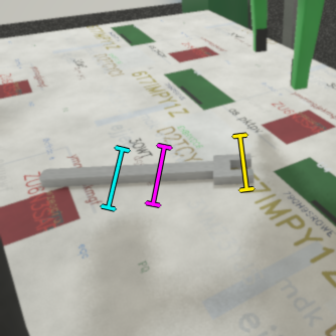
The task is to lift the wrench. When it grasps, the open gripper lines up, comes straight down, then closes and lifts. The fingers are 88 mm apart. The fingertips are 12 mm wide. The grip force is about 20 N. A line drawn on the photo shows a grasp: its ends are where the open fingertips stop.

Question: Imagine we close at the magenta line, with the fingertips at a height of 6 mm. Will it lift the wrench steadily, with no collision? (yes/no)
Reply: yes
